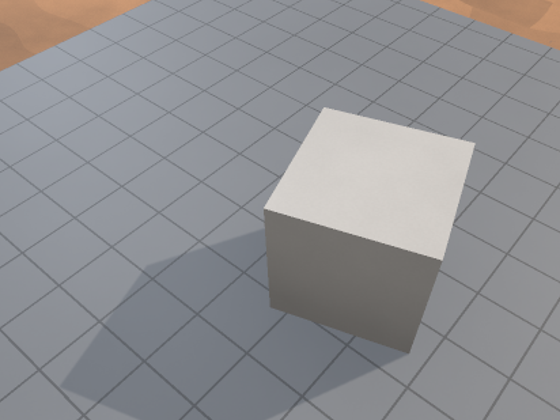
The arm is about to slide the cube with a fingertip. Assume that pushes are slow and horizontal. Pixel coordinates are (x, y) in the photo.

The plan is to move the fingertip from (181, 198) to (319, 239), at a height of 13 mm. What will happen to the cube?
It slides along with almost no turn.
